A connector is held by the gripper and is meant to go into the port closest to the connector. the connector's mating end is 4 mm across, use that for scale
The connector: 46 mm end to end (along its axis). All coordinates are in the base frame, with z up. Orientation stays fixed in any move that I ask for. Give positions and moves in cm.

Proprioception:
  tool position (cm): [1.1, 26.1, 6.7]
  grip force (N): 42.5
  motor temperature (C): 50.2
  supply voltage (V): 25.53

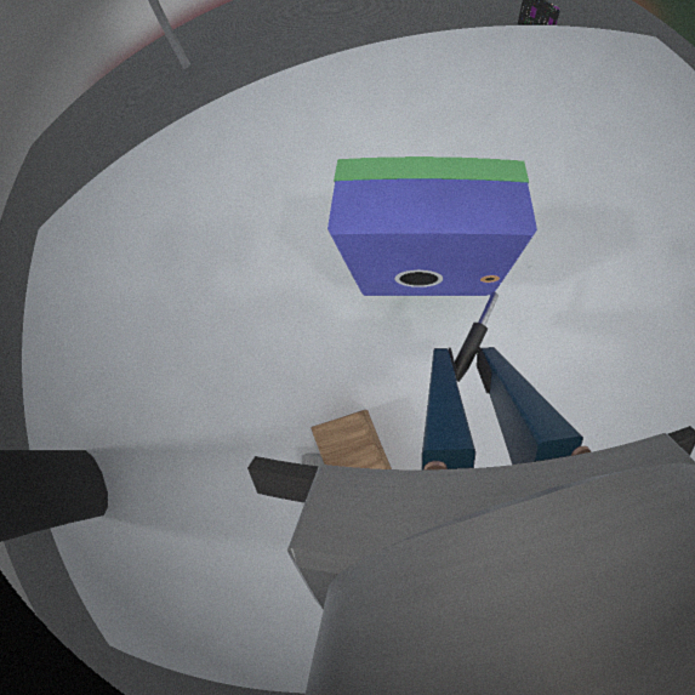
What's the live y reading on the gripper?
26.1
